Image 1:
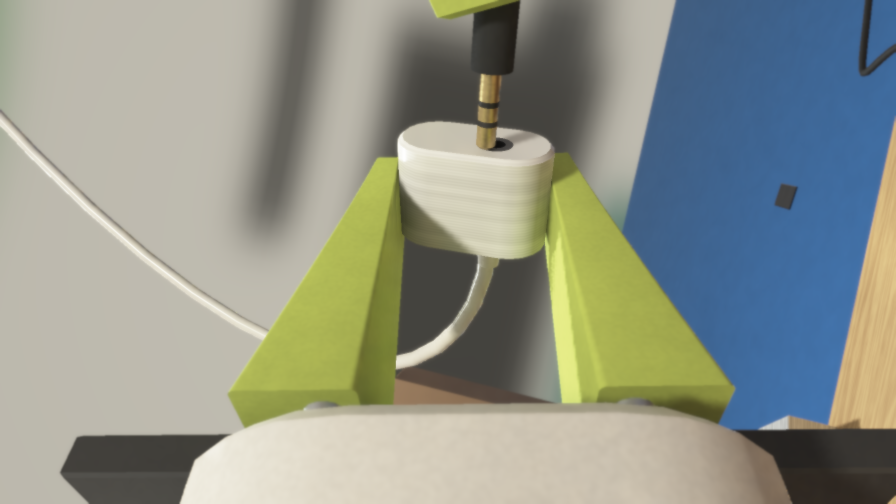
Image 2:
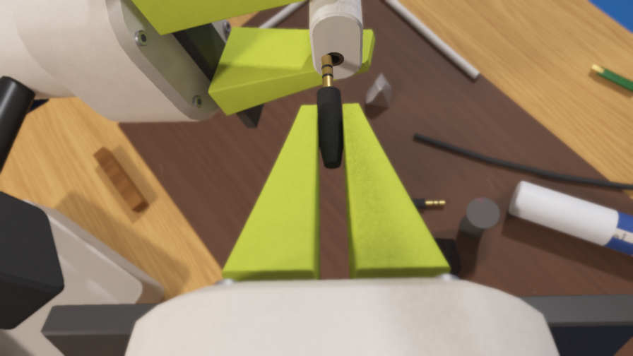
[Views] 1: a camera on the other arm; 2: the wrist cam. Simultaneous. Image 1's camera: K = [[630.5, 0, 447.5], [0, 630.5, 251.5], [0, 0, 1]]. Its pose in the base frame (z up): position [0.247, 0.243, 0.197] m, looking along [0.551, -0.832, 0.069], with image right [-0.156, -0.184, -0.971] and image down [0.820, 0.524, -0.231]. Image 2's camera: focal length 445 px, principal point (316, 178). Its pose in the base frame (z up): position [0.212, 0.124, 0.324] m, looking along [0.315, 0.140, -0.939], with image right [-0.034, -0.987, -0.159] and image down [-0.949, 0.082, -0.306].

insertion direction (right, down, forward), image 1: [-0.01, 0.84, 0.54]
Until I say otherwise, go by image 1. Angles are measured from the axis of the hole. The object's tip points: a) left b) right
a
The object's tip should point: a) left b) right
b
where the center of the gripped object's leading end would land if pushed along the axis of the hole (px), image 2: (326, 56)
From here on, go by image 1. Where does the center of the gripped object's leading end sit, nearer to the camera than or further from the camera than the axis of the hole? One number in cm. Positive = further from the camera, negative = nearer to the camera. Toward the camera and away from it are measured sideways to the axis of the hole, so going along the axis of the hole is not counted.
-0.19
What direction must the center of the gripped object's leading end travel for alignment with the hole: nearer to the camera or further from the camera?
further
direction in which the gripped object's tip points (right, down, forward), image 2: [-0.03, -0.91, 0.42]
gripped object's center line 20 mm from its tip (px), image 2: (329, 110)
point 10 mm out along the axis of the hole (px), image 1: (498, 90)
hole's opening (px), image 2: (333, 59)
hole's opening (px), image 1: (495, 144)
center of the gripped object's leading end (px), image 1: (485, 147)
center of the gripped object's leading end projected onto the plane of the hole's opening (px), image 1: (485, 148)
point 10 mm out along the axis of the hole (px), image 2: (334, 84)
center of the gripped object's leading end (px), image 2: (326, 57)
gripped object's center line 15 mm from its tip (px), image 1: (492, 63)
